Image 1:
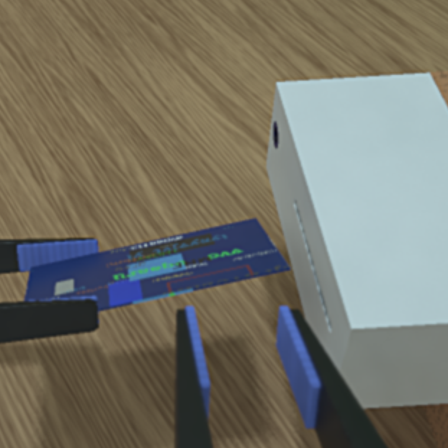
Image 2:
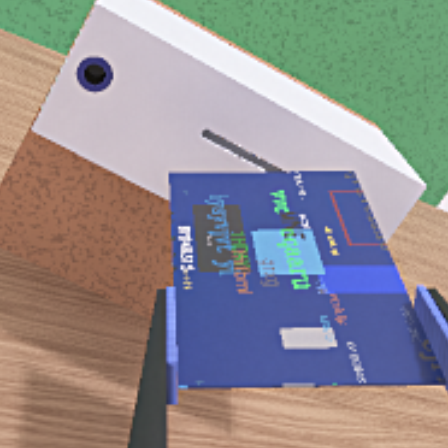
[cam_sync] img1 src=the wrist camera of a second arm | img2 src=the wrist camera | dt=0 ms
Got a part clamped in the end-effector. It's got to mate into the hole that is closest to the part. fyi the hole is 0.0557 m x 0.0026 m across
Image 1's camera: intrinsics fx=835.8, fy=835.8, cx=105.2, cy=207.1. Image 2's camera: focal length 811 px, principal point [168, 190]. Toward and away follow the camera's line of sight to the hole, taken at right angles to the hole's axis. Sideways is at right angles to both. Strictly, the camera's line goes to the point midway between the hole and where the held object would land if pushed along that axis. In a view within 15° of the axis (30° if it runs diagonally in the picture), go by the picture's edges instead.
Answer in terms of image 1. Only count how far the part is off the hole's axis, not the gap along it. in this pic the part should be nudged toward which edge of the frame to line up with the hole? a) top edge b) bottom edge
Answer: b
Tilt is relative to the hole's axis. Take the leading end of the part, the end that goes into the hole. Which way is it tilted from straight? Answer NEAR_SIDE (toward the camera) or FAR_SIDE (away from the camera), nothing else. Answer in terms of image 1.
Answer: NEAR_SIDE
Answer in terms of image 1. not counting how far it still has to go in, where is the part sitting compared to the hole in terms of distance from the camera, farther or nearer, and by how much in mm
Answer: farther, 5.6 mm
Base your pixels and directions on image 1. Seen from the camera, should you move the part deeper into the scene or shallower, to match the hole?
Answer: Shallower
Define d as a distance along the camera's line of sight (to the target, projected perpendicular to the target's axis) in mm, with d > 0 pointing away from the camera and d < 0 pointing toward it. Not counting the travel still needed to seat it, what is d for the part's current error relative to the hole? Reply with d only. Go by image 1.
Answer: 5.6
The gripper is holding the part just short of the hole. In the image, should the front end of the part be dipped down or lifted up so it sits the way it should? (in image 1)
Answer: down
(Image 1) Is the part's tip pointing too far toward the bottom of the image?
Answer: No
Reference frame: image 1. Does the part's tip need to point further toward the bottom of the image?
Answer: Yes
